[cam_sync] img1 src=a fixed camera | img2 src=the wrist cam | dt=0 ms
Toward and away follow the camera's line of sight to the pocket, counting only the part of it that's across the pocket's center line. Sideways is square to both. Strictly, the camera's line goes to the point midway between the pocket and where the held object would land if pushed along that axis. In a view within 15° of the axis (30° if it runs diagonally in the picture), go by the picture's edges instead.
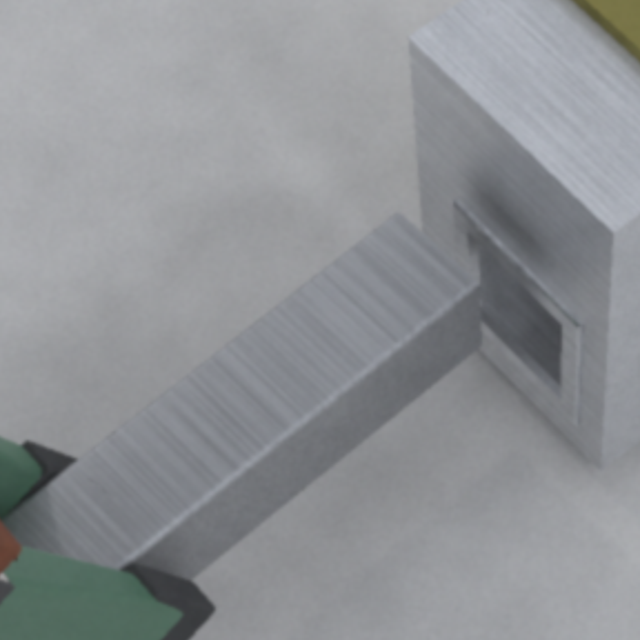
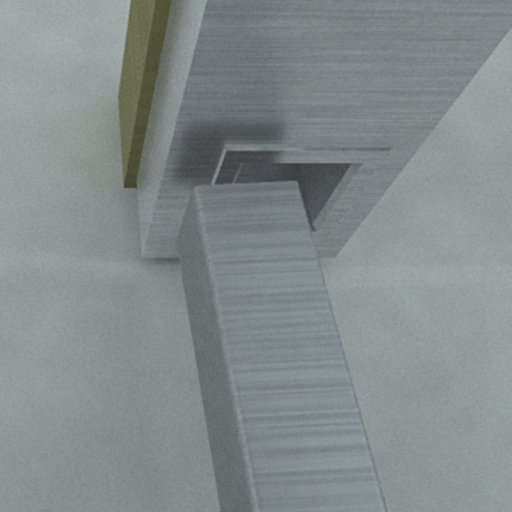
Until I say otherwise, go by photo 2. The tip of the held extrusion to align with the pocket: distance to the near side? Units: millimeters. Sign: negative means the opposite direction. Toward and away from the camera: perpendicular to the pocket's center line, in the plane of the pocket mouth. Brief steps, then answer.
Photo 2: tip at [233, 214], pocket at [281, 200]
Photo 1: tip at [439, 280], pocket at [514, 317]
Let g be the gap along the axis, d the offset away from photo 2's camera, and s the offset to the right in photo 2
s ≈ -9.6 mm
In photo 2 it looks 0.6 mm out along the axis: 0.83 g + 0.56 d + 0.02 s = 0.6
In photo 1 it looks -12.2 mm across the axis (down is positive): 0.74 d + 0.67 s = -12.2
Solving: g = 6.2 mm, d = -7.8 mm
Answer: -7.8

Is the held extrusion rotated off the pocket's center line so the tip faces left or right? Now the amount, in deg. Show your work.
Tip at [233, 214]
50 mm back along its center line: [286, 464]
If it were straight, that would be at [271, 464]
The difference has a component of 15.4 px right
At about 6.35 px/mm, that's 15.4 / 6.35 = 2.4 mm
Its back end leans asin(2.4 / 50) = 3° that way, so its tip points left
Answer: 3° left

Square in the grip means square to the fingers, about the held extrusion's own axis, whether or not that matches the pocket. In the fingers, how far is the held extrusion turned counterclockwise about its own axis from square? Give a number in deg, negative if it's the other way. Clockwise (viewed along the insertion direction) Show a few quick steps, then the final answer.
Across its tip, its midline runs from [183, 217] to [283, 212]
Square in the fingers, that would run from [183, 216] to [283, 212]
So it's rolled about 0°
Answer: 0
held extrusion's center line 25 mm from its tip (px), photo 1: [326, 369]
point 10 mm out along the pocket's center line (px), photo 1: [468, 350]
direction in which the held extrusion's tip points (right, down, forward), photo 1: [0.73, -0.62, 0.28]
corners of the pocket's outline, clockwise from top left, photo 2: [244, 167], [353, 167], [313, 228], [218, 228]
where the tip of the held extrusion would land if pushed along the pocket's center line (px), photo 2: [229, 189]
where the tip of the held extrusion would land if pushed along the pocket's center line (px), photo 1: [468, 259]

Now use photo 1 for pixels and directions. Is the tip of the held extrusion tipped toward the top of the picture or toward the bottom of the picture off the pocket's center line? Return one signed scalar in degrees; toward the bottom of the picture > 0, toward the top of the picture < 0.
-3

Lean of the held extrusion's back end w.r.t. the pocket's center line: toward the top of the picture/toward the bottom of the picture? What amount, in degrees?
3° down
